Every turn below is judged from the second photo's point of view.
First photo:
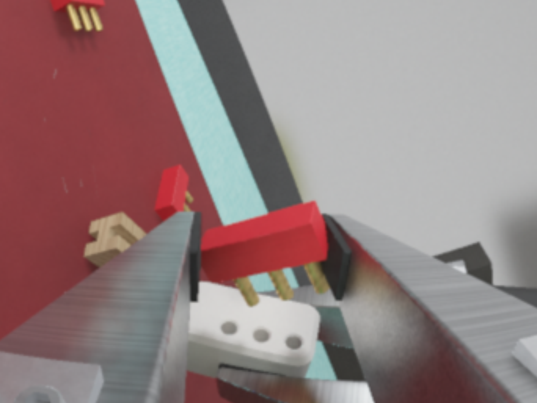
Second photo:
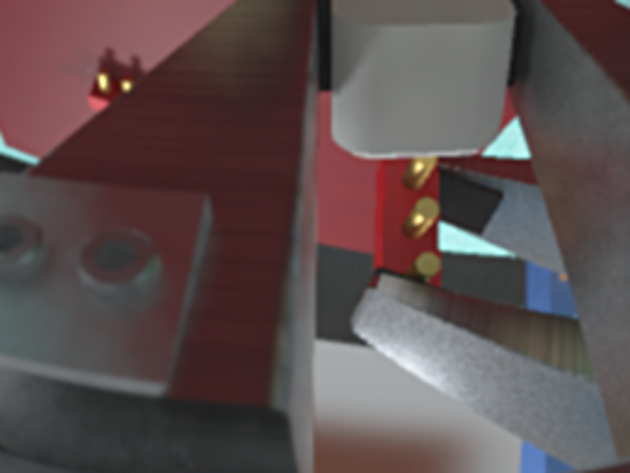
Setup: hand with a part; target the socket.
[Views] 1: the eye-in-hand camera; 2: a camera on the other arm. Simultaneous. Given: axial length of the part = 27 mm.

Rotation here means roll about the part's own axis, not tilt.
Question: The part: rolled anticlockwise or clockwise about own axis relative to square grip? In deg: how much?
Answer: Anticlockwise, 19°
